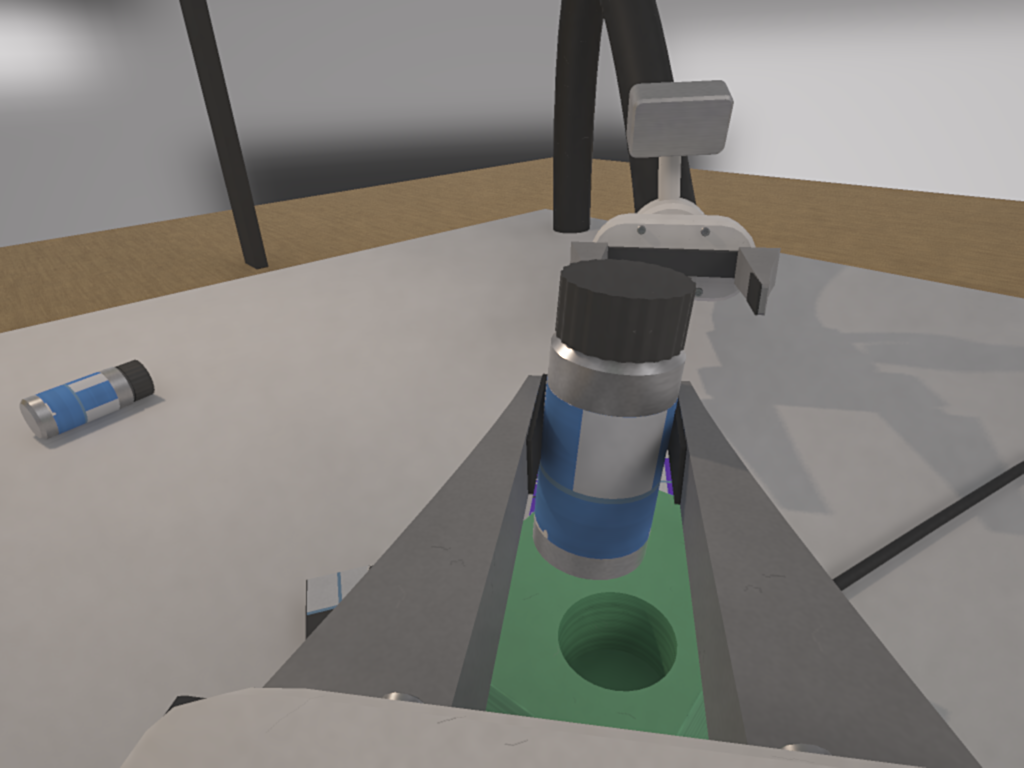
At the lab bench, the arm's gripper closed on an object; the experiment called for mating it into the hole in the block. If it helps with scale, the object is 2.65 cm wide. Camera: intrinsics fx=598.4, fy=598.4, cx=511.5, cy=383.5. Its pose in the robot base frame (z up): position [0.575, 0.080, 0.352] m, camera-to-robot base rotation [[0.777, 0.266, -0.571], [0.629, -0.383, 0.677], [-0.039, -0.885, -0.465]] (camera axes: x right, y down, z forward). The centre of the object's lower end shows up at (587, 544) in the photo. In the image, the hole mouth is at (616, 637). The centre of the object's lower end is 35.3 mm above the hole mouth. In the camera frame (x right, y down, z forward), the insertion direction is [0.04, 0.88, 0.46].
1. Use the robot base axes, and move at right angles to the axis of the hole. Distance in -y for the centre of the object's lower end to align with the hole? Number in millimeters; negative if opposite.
-7.4
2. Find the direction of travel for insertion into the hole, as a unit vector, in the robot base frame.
[0.00, 0.00, -1.00]
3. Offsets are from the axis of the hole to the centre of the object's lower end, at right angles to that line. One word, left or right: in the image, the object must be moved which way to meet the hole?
right
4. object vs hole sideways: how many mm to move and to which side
8.1 mm, right
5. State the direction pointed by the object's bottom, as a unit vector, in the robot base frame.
[-0.07, -0.07, -1.00]
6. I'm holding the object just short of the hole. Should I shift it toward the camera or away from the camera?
I should shift it away from the camera.
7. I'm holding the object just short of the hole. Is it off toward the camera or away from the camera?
It's off toward the camera.
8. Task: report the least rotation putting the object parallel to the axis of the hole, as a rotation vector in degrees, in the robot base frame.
[4, -4, 0]
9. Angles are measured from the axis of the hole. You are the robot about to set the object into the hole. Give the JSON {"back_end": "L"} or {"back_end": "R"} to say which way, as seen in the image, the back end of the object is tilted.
{"back_end": "R"}
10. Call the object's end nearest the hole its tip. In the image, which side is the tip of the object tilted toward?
Left
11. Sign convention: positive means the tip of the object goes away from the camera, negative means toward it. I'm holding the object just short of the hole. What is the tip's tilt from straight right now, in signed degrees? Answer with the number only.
-1.8
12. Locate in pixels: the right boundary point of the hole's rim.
(677, 644)
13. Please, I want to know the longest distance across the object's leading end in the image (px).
96
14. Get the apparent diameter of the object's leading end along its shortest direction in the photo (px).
64
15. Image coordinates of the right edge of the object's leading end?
(635, 552)
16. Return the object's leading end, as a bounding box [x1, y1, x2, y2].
[540, 514, 635, 579]
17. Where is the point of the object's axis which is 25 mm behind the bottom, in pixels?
(601, 456)
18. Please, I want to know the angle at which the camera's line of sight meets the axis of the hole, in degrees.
39.7
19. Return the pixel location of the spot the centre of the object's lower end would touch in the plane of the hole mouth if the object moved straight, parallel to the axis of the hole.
(585, 646)
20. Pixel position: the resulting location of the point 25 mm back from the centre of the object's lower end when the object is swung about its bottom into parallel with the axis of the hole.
(590, 457)
